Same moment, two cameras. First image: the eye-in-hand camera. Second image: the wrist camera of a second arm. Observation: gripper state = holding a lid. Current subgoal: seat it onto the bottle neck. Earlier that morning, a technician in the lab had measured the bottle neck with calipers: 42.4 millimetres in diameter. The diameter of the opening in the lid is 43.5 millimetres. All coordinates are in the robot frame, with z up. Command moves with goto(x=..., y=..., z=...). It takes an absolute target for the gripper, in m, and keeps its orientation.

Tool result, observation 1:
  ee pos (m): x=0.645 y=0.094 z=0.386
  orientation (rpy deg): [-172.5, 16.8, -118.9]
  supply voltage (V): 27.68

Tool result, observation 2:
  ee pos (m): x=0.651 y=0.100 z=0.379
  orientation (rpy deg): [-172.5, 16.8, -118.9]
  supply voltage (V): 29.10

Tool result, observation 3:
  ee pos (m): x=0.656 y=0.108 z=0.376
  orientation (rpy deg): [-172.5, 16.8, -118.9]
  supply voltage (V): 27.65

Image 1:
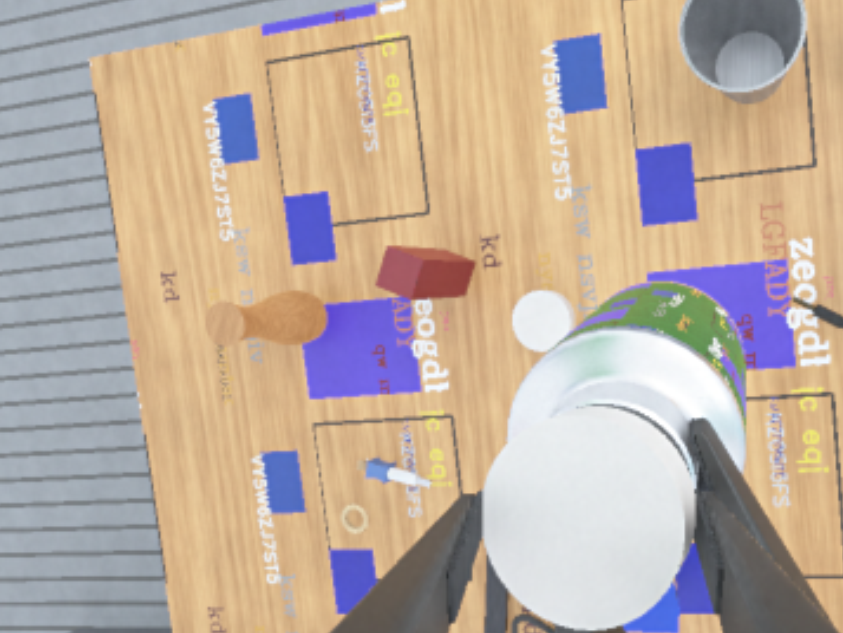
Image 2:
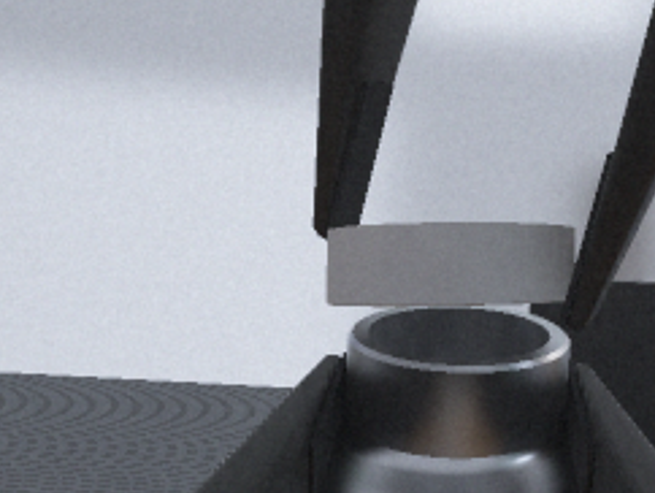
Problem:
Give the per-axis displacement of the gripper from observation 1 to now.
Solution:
x=0.011 y=0.014 z=-0.010
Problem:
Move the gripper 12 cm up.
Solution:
goto(x=0.656, y=0.108, z=0.496)
